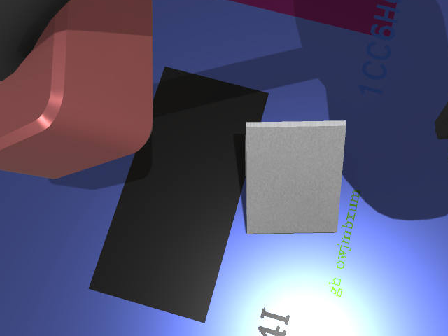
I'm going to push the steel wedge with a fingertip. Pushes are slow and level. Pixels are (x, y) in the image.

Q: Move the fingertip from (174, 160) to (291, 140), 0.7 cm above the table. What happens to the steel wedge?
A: It slides, and turns clockwise by about 35° (seen from above).
